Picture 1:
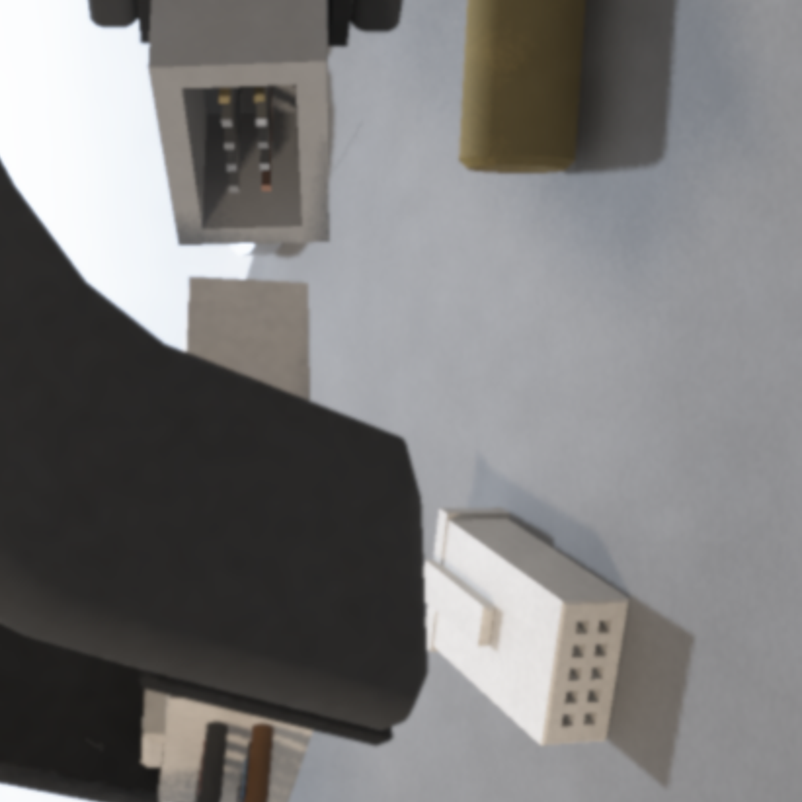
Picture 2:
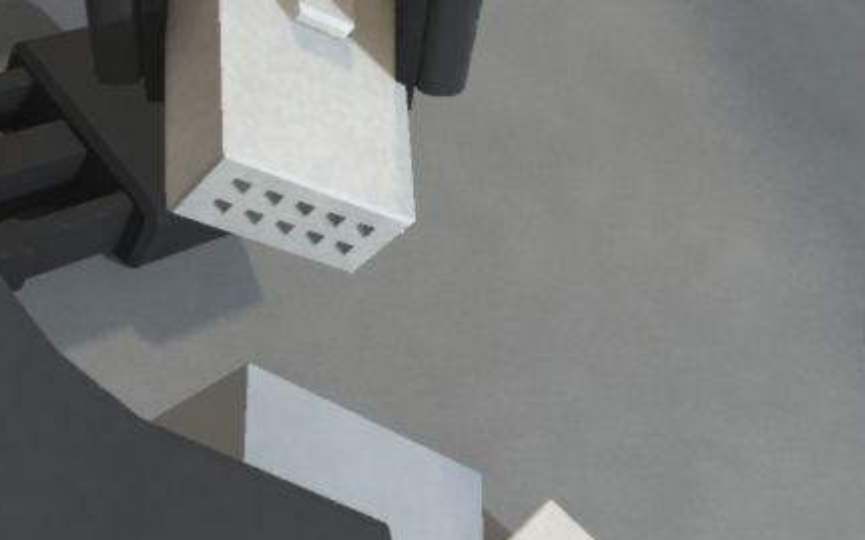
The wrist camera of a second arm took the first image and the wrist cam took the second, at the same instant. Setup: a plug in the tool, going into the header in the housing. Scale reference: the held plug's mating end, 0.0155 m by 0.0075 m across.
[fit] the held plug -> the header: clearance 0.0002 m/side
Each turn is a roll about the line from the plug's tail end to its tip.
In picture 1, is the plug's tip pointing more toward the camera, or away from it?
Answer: away
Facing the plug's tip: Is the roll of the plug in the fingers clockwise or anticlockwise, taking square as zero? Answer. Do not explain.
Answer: clockwise
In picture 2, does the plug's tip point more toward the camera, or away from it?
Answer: toward
